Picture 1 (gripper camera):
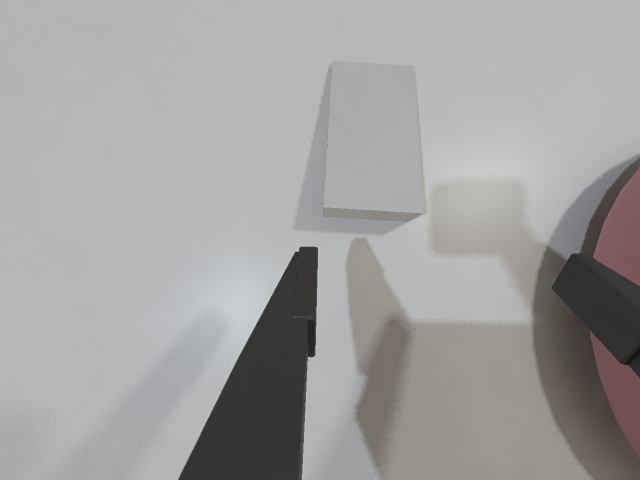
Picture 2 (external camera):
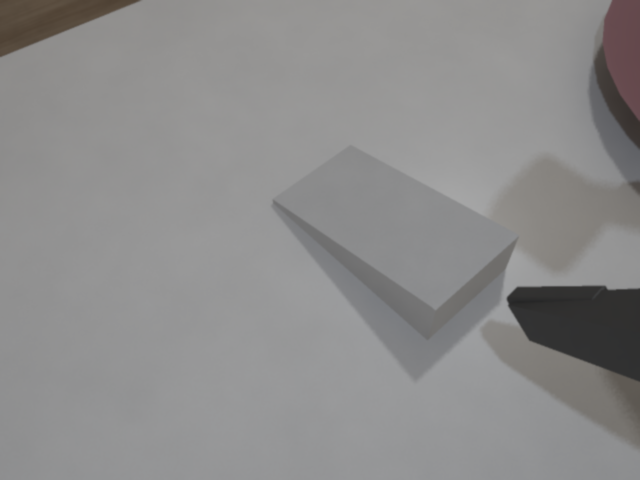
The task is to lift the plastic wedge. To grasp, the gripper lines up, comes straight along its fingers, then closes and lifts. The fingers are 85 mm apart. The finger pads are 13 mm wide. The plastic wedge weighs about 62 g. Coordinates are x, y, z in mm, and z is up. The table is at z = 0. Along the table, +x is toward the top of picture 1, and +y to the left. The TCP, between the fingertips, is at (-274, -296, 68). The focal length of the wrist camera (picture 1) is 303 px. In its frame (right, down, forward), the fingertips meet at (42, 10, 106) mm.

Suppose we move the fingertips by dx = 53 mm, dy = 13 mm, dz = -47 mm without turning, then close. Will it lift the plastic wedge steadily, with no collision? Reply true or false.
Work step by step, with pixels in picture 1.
Open fingertips: (293, 166) and (454, 171)
Their height above the table: 21 mm
Way in: clear.
The fingers overlap it by 7 mm from their tips.
Width at the pads: 49 mm
Once gripped, the pads press on it head-on.
Weight: about 62 g
Center of mass: (370, 155)
The pads can hold that.
Answer: true
